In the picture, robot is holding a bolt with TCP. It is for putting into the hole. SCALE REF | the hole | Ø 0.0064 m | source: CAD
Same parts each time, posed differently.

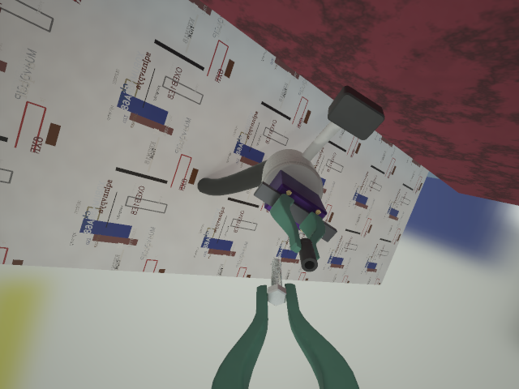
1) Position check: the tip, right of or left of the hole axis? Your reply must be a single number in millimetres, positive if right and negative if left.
-20
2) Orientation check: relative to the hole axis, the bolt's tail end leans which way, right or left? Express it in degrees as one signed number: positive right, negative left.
-1
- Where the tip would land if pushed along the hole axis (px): (276, 259)
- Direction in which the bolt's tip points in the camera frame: [0.04, -0.33, 0.94]

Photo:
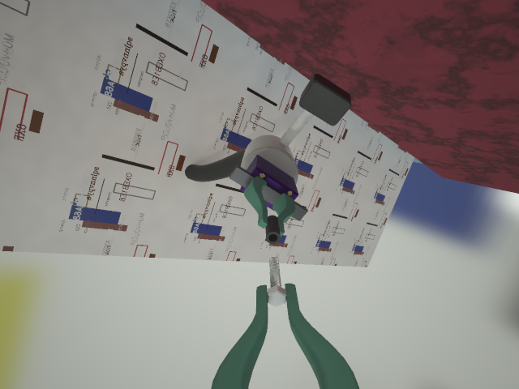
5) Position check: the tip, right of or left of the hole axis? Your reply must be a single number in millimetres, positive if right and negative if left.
0
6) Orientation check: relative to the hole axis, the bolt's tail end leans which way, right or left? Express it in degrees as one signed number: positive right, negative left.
1
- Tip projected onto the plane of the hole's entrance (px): (272, 236)
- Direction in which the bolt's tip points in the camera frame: [-0.01, -0.40, 0.92]
